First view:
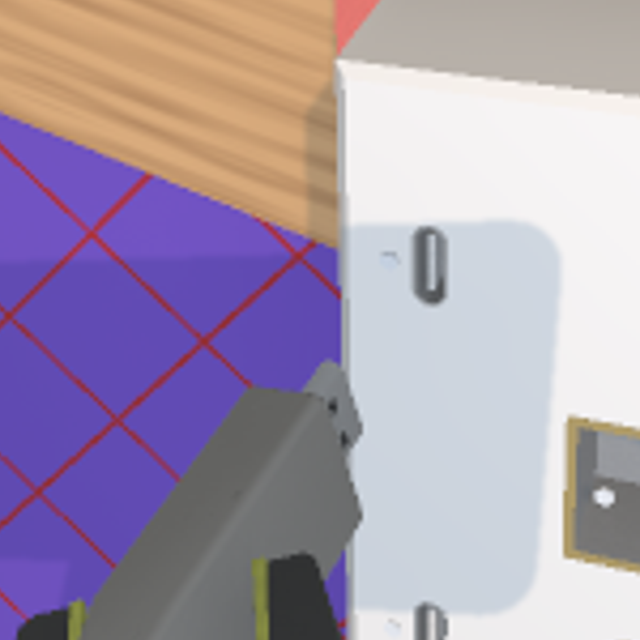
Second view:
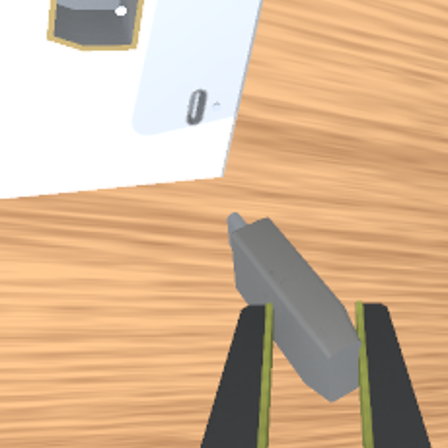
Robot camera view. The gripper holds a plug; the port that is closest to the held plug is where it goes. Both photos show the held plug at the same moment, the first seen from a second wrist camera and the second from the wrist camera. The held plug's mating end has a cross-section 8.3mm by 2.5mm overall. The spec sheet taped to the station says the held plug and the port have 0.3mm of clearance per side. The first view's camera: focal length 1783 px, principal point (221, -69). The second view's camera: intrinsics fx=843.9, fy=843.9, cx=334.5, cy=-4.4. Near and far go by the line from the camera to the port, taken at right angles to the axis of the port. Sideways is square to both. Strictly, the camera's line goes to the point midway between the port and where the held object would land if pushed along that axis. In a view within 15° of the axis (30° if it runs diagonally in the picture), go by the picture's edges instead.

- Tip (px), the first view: (342, 396)
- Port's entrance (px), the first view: (429, 266)
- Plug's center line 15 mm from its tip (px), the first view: (262, 517)
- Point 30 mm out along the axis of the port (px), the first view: (341, 437)
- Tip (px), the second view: (233, 229)
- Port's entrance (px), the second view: (196, 107)
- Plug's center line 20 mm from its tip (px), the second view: (287, 298)
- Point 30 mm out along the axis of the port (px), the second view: (239, 207)
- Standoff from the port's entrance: 30.6 mm
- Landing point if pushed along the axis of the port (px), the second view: (191, 125)
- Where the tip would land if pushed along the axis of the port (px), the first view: (434, 226)
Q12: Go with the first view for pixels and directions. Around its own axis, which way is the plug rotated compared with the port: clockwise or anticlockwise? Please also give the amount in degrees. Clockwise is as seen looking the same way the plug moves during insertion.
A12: 12.4 degrees anticlockwise
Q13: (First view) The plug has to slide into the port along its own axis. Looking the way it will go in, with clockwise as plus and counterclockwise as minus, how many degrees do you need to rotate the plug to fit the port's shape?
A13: +12.4°
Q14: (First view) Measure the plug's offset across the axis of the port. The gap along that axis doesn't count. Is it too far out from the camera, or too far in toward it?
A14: Too far in toward the camera, 4.6 mm.
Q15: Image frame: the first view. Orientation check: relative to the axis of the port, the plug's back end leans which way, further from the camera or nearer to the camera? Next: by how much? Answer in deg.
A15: 11.1 degrees further
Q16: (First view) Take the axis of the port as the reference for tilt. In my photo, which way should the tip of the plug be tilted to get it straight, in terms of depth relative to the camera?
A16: Away from the camera
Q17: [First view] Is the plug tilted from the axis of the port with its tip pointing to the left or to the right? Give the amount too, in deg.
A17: 4.4 degrees right
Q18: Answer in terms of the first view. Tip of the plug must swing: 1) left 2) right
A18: 1
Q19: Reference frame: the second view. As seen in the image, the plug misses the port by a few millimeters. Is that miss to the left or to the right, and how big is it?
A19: To the left, 2.5 mm
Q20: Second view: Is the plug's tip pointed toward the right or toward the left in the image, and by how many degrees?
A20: Toward the left, 11.3°
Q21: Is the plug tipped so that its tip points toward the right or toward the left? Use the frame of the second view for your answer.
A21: Its tip points toward the left.
